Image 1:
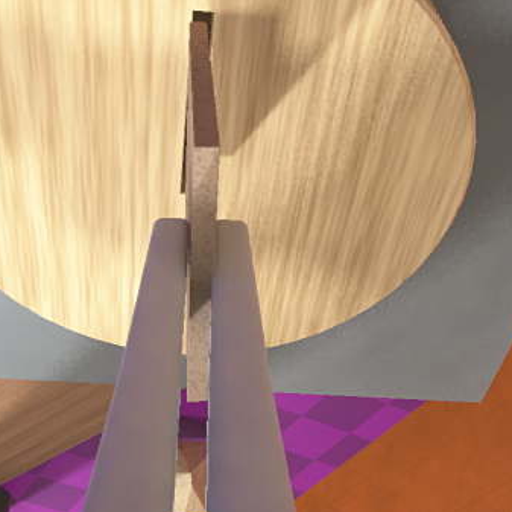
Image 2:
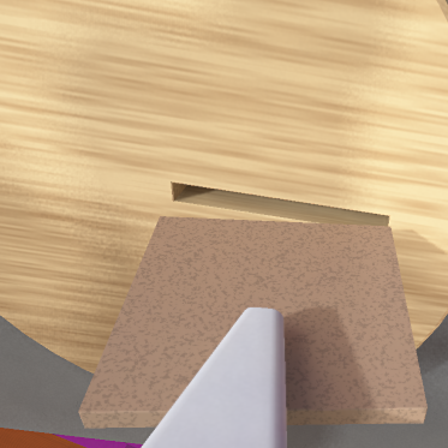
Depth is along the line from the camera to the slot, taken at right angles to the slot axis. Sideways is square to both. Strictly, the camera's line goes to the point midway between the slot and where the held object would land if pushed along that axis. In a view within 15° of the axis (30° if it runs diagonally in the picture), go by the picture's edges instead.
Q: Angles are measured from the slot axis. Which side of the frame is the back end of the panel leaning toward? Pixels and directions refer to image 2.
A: Right
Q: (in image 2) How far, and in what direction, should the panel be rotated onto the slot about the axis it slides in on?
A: 2.4 degrees clockwise
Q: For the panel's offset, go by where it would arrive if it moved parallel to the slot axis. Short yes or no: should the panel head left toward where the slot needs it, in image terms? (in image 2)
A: Yes
